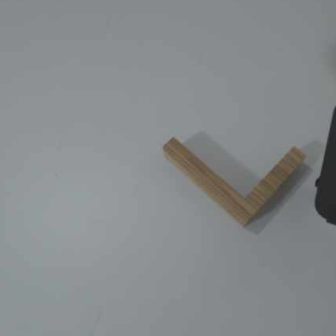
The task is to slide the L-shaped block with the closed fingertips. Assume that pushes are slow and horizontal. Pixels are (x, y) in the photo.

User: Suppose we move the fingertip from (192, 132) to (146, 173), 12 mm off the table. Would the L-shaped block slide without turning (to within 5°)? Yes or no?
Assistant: No
